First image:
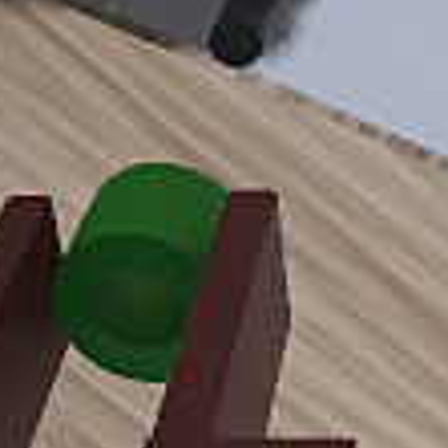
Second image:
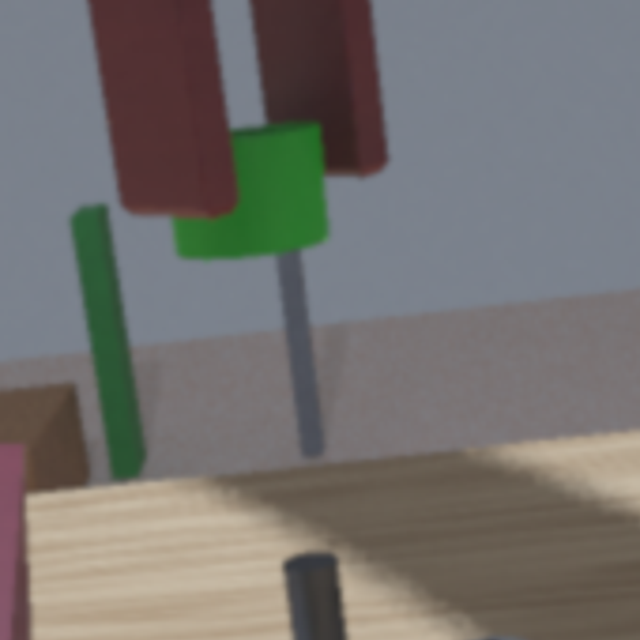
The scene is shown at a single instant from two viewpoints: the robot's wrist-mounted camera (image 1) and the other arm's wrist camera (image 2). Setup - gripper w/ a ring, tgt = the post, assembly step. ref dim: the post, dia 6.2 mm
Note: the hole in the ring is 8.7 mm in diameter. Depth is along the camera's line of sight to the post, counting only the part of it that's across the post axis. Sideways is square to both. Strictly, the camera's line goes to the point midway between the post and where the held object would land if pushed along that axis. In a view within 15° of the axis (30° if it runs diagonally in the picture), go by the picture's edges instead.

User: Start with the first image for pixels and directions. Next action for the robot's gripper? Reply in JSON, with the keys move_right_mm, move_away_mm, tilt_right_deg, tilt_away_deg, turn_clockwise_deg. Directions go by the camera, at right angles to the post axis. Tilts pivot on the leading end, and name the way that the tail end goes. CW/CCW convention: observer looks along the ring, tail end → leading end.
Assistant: {"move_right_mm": -1.1, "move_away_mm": -2.3, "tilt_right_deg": 1, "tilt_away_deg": -1, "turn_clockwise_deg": 0}
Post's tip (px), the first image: [235, 44]
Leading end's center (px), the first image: [169, 234]
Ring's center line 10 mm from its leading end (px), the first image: [143, 298]
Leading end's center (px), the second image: [253, 246]
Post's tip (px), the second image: [309, 561]
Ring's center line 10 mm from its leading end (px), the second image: [242, 150]
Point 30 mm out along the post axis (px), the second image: [275, 293]
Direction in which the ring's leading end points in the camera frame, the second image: [0.11, 0.96, 0.27]
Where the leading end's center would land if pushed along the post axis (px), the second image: [294, 557]
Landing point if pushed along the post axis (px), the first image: [237, 64]

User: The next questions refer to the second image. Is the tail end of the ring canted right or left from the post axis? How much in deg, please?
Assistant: Right, 1°

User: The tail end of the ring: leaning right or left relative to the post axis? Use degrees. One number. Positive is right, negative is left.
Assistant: 1
